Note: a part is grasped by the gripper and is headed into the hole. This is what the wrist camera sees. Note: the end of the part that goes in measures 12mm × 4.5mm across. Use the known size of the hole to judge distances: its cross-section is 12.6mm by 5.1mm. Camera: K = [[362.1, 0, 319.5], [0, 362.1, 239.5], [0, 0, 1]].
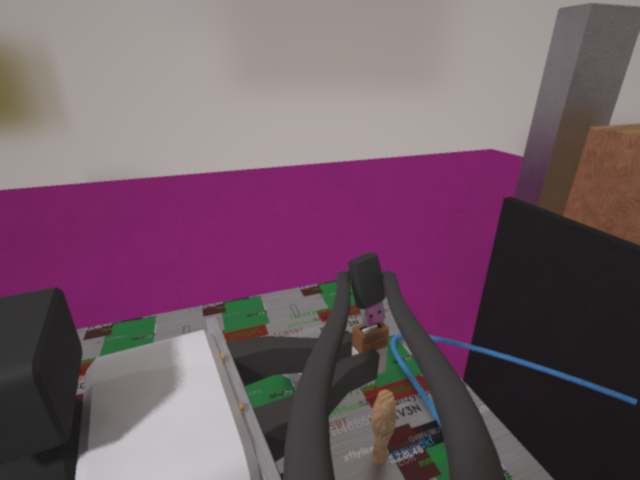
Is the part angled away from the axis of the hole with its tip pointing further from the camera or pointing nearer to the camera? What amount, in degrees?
4.8° nearer
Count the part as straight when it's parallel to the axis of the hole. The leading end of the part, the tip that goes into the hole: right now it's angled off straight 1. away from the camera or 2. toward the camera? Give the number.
2
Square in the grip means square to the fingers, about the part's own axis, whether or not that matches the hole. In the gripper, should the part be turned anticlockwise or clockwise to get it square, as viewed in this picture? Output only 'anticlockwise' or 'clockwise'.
clockwise
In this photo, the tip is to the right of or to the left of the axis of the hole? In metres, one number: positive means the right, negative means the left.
+0.0018
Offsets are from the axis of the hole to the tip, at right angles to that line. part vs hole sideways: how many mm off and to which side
1.8 mm, right
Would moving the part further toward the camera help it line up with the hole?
No
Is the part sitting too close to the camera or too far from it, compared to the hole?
Too close
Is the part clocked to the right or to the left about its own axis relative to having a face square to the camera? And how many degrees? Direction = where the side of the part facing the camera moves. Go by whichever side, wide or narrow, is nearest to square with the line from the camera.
30.7° right
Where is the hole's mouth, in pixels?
[370, 327]
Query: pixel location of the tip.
[374, 321]
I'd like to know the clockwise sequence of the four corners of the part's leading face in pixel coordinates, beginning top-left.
[363, 324], [380, 315], [386, 318], [367, 328]
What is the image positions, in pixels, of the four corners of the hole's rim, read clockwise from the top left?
[358, 328], [377, 321], [382, 326], [363, 333]
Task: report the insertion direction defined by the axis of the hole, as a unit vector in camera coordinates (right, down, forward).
[0.01, 0.90, 0.43]
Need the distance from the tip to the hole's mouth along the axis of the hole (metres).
0.0091
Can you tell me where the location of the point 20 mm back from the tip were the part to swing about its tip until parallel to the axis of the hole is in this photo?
[376, 290]
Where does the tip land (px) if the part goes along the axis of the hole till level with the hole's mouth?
[373, 335]
